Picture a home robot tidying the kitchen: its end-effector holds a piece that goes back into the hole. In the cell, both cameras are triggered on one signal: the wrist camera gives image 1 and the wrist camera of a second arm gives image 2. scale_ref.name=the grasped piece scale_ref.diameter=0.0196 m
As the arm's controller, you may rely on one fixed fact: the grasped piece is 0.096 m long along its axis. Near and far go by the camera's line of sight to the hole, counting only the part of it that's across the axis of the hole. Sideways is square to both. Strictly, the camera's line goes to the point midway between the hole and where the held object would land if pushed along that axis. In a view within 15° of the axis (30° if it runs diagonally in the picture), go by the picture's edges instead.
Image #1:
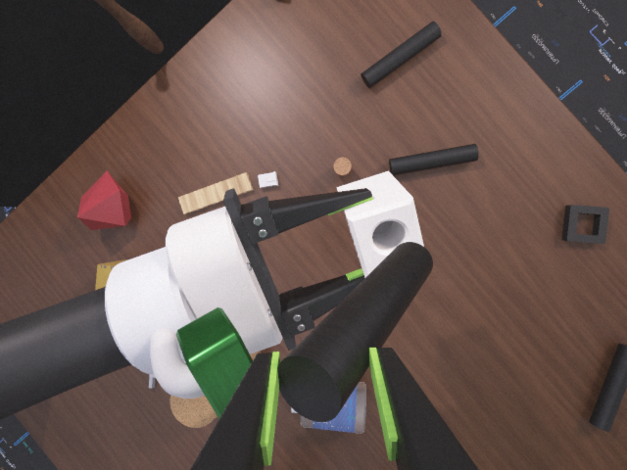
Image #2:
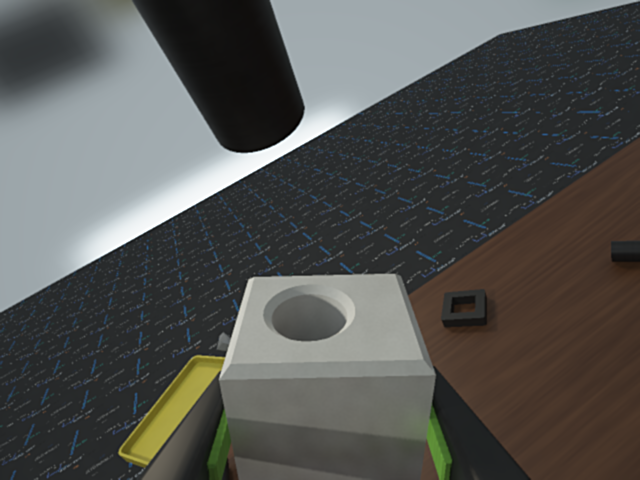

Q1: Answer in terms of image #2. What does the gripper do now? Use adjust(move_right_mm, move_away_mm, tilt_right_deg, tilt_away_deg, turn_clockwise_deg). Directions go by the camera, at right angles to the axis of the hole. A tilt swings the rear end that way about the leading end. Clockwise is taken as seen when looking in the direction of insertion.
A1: adjust(8.3, -2.4, 15, 29, 0)
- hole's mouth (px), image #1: (389, 237)
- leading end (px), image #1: (411, 261)
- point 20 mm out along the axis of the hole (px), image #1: (397, 252)
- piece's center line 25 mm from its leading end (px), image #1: (394, 282)
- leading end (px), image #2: (259, 118)
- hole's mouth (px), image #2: (309, 309)
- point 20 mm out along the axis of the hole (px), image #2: (305, 241)
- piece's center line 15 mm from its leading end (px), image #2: (228, 51)
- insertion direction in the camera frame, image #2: [0.03, 0.89, 0.45]
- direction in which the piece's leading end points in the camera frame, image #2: [0.24, 0.53, 0.81]
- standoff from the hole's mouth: 48.2 mm
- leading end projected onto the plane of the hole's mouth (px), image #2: (277, 307)
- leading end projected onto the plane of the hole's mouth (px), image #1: (388, 224)

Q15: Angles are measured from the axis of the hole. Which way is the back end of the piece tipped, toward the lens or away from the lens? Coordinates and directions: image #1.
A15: Toward the lens

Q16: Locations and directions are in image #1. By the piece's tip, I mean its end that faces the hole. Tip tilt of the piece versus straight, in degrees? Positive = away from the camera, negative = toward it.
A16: +21.0°

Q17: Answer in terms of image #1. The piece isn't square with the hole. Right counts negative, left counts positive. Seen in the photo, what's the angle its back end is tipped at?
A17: 24.9°

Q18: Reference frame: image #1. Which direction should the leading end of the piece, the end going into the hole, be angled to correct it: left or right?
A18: left
